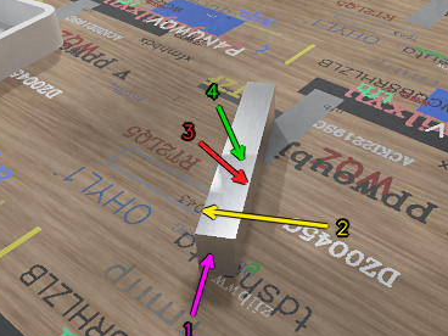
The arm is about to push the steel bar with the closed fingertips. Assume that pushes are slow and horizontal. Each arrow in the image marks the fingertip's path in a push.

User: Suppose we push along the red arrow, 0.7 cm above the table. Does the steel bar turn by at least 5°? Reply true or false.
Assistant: false
